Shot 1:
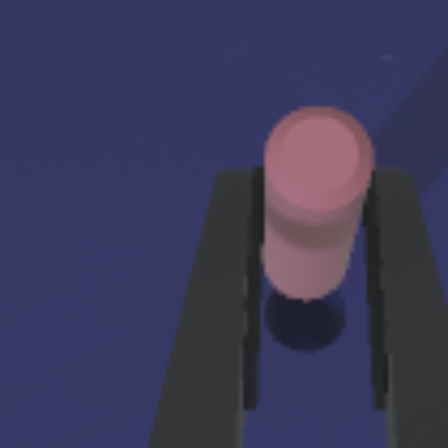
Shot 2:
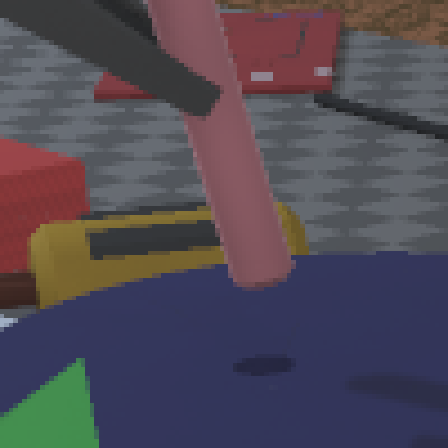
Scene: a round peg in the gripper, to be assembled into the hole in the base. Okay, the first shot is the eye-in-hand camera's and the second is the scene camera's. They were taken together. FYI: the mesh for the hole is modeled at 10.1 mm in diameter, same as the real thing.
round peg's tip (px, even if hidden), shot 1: (305, 260)
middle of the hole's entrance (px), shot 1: (305, 313)
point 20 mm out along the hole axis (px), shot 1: (305, 250)
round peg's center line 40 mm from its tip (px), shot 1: (316, 175)
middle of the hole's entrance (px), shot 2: (265, 365)
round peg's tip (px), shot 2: (265, 281)
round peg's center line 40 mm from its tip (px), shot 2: (190, 32)
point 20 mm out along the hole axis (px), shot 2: (253, 243)
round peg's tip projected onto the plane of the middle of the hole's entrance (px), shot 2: (273, 365)
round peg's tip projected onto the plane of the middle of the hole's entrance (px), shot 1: (305, 303)
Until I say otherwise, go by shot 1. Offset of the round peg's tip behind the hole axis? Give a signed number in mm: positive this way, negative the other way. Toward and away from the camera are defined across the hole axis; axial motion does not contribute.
1.3
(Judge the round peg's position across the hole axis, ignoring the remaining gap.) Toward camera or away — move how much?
1.3 mm toward the camera.
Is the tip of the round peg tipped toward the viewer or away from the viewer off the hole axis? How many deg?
away, 11.0°
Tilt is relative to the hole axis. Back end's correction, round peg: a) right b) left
b
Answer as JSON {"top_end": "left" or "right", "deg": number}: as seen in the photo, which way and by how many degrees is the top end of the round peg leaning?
{"top_end": "right", "deg": 1.6}
